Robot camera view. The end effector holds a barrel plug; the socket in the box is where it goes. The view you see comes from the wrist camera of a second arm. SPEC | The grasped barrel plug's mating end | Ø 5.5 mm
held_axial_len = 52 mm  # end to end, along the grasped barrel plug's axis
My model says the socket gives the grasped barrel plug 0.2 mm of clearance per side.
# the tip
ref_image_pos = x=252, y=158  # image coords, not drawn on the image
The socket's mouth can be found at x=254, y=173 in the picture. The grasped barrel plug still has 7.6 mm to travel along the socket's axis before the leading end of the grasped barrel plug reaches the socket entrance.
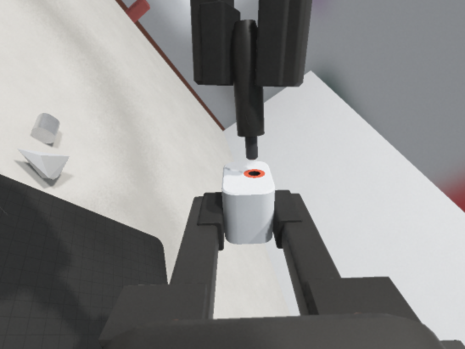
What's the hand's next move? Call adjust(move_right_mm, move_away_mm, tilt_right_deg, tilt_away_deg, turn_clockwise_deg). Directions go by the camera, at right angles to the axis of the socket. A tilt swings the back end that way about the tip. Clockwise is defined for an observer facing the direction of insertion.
adjust(1.0, 0.8, 3, -5, 0)
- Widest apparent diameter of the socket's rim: 12 px
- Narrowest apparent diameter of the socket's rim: 5 px
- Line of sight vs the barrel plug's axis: 74°
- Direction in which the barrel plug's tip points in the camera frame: [0.07, 0.91, 0.41]
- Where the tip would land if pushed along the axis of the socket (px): x=252, y=174
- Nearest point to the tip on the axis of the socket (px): x=254, y=158
